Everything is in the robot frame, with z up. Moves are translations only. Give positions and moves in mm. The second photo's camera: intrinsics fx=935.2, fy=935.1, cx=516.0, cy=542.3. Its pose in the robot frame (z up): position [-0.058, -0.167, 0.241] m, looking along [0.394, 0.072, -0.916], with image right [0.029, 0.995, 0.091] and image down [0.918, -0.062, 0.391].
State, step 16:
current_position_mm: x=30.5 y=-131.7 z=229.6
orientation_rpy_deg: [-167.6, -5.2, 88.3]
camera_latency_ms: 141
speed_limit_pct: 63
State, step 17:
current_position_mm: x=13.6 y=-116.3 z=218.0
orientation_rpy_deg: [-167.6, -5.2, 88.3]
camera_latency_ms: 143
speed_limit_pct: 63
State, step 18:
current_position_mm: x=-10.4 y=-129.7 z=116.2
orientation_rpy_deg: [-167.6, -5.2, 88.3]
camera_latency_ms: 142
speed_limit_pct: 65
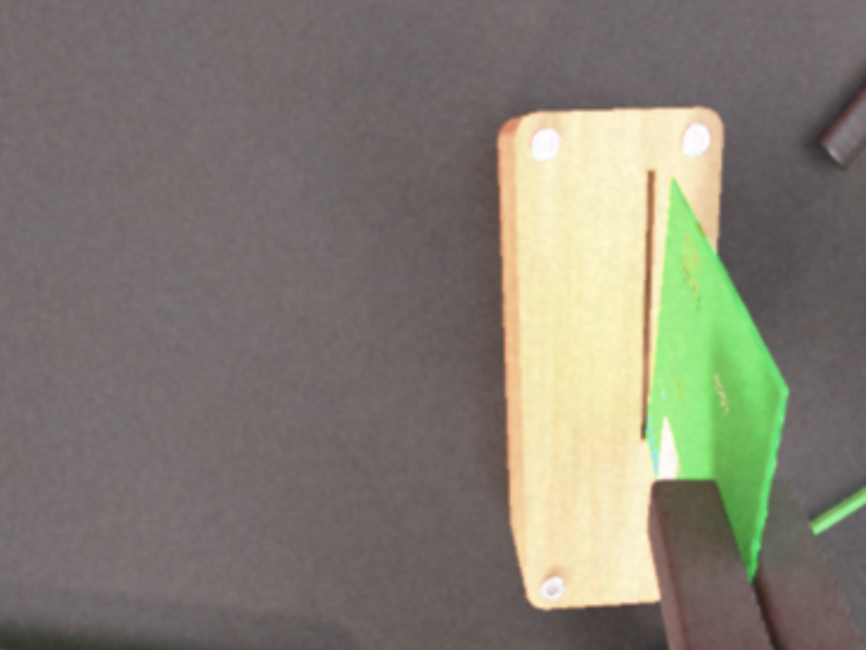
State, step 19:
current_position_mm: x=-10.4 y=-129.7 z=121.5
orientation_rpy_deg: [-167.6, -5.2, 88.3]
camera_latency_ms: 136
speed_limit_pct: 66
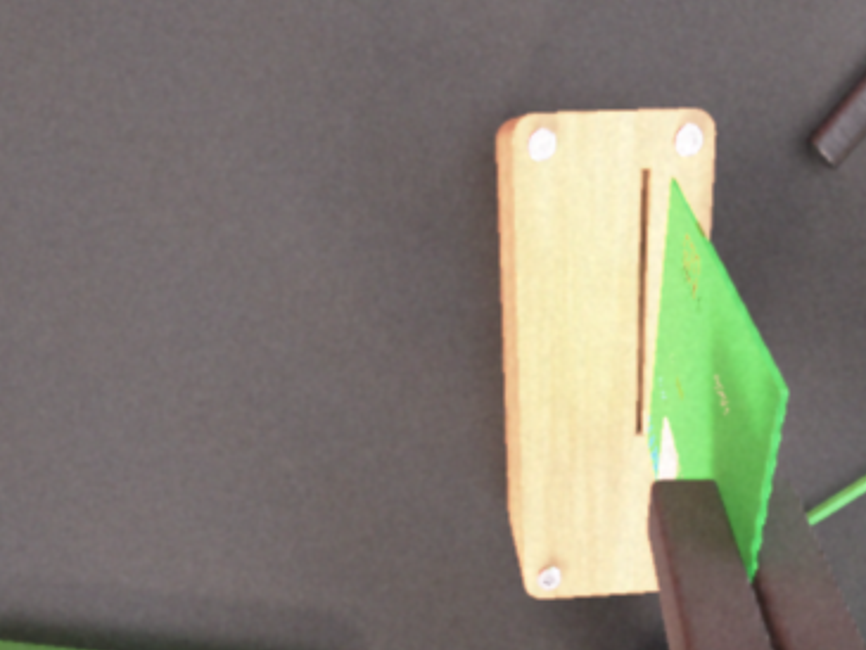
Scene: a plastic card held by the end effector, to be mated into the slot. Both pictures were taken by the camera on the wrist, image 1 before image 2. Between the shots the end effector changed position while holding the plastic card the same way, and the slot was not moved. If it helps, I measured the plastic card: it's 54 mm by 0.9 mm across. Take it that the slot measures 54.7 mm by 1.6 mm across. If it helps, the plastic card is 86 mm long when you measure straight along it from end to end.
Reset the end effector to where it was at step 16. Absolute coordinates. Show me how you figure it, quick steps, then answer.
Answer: Now at x=-10.4 y=-129.7 z=121.5
Move by x=40.9 y=-2.0 z=108.1
x: -10.4 + 40.9 = 30.5
y: -129.7 - 2.0 = -131.7
z: 121.5 + 108.1 = 229.6
Final answer: x=30.5 y=-131.7 z=229.6
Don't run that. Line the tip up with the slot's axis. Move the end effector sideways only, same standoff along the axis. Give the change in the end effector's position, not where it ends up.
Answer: x=0.1 y=-0.1 z=0.0
